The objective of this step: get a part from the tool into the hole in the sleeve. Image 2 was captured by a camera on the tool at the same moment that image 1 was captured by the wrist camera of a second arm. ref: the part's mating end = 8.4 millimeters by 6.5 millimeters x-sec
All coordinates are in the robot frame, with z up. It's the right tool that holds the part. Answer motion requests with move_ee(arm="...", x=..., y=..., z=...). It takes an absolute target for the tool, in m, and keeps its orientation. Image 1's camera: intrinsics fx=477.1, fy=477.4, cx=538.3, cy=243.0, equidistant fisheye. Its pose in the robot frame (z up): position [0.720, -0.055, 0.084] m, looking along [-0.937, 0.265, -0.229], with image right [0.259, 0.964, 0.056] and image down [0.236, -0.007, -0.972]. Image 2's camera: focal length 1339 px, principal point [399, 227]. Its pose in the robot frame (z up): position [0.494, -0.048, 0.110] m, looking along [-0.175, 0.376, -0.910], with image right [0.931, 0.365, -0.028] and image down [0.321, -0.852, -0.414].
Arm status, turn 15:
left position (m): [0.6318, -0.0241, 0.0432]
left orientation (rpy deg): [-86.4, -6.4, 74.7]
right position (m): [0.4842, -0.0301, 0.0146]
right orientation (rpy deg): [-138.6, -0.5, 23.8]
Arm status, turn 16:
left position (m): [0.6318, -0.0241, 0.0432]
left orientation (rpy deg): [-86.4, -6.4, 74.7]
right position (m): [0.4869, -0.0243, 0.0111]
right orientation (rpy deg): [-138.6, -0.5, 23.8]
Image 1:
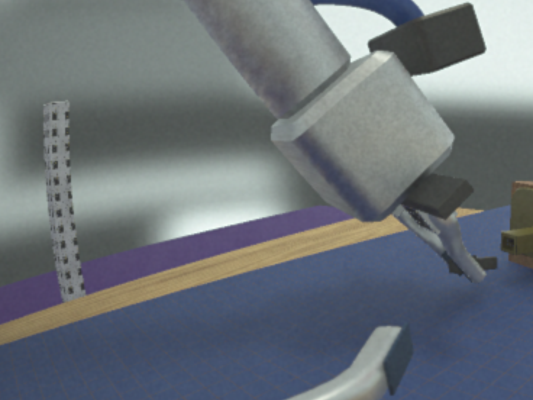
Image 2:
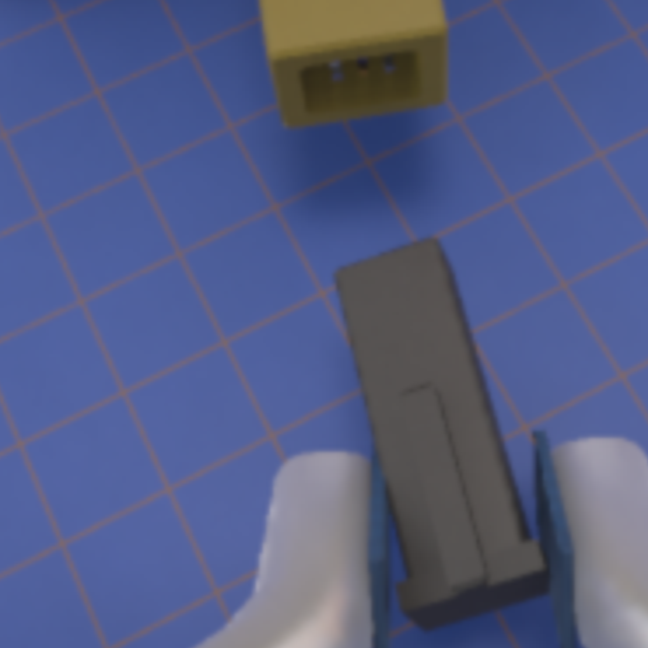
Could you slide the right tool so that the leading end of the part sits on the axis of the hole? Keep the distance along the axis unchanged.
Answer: move_ee(arm="right", x=0.4867, y=-0.0244, z=0.0202)
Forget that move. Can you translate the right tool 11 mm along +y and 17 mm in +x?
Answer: move_ee(arm="right", x=0.5039, y=-0.0133, z=0.0111)
